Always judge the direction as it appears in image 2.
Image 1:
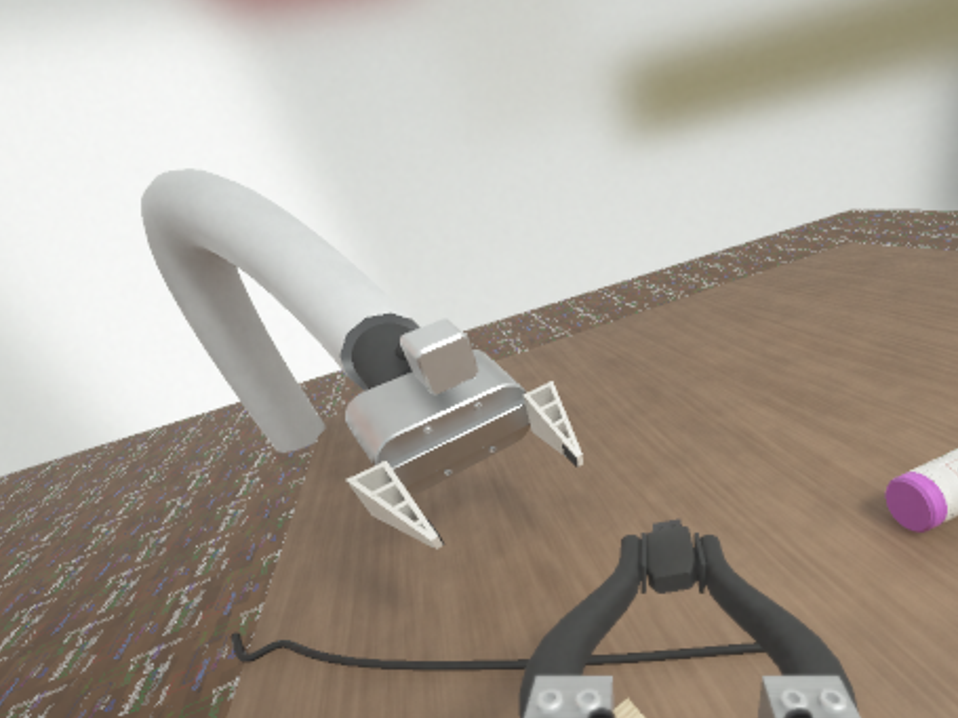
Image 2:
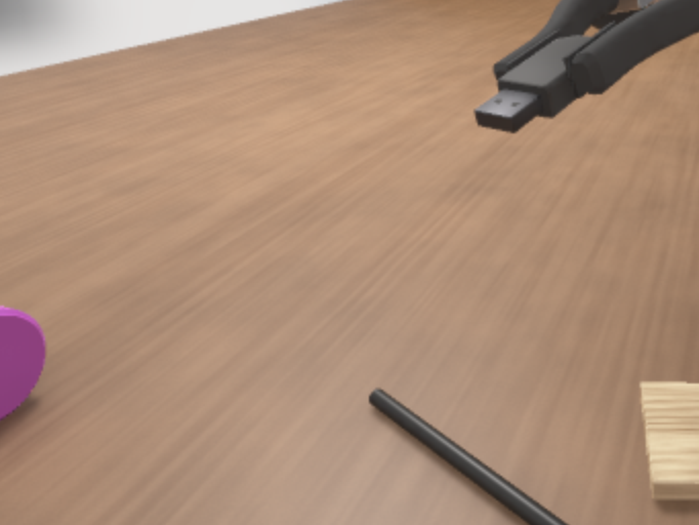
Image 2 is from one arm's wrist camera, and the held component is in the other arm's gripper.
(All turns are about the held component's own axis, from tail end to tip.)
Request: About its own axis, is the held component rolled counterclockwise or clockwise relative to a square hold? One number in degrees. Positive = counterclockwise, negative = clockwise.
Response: -11
